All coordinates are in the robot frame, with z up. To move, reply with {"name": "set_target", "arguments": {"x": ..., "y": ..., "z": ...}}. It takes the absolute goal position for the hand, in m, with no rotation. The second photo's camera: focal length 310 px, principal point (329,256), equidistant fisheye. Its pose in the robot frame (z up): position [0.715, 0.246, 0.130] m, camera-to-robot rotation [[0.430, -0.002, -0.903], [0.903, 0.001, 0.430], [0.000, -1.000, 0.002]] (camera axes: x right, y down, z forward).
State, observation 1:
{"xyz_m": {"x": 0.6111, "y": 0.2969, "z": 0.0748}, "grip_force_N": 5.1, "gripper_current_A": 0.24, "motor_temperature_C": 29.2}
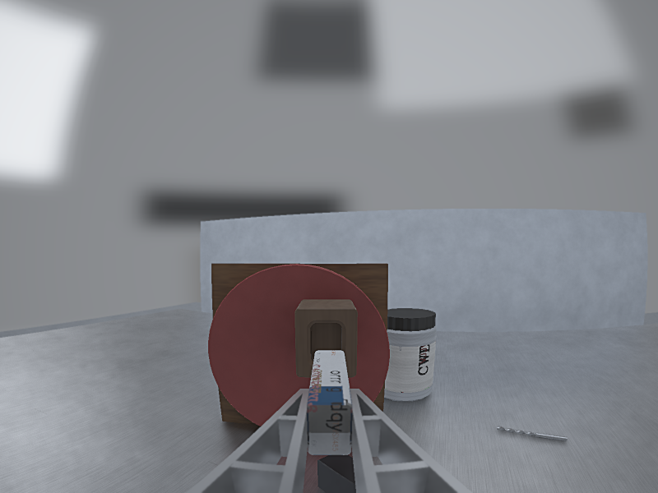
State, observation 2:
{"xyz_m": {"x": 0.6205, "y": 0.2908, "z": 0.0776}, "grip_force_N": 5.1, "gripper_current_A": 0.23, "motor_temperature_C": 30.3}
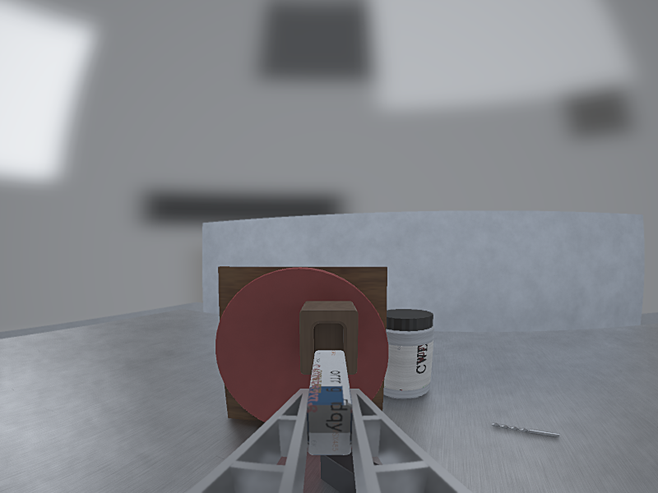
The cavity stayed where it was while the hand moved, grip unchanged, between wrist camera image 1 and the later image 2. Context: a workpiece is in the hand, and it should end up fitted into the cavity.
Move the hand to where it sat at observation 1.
{"name": "set_target", "arguments": {"x": 0.6111, "y": 0.2969, "z": 0.0748}}

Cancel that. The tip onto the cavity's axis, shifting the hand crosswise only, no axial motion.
{"name": "set_target", "arguments": {"x": 0.6203, "y": 0.2905, "z": 0.0785}}
